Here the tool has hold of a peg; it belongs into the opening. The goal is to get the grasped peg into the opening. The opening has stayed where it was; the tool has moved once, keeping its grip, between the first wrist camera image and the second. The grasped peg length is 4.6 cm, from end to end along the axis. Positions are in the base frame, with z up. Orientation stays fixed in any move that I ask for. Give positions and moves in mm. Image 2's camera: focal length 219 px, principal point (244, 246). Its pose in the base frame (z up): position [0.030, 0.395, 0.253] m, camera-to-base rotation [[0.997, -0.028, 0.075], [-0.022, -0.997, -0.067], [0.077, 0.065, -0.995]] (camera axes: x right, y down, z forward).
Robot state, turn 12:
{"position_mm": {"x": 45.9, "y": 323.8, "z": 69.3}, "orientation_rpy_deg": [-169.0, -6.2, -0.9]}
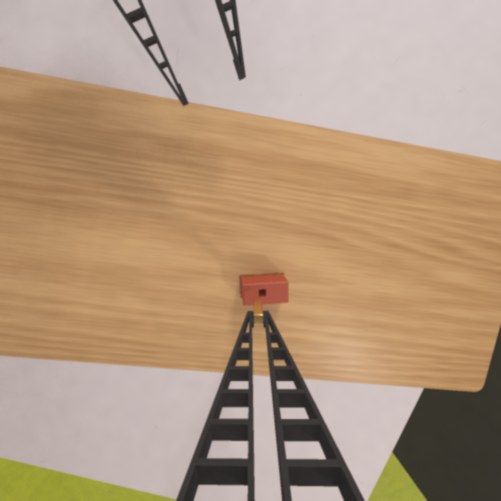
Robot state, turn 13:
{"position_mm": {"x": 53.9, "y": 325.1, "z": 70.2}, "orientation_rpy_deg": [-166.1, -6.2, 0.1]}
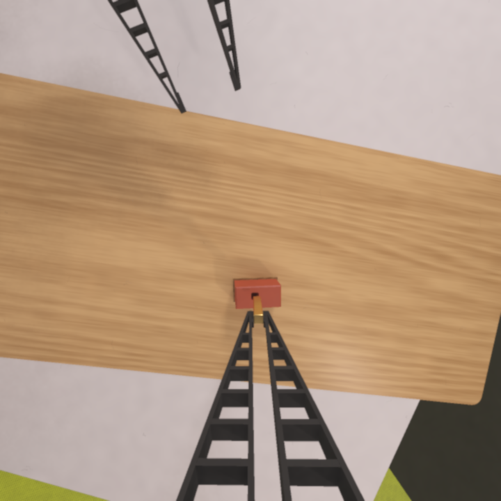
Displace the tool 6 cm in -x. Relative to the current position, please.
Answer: {"x": -60.0, "y": 0.0, "z": 0.0}

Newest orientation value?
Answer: [-166.1, -6.2, 0.1]

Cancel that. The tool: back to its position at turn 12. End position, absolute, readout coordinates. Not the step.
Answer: {"x": 45.9, "y": 323.8, "z": 69.3}

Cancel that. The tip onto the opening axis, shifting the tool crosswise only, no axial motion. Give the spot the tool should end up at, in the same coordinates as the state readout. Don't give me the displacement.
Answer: {"x": 53.3, "y": 324.8, "z": 70.2}
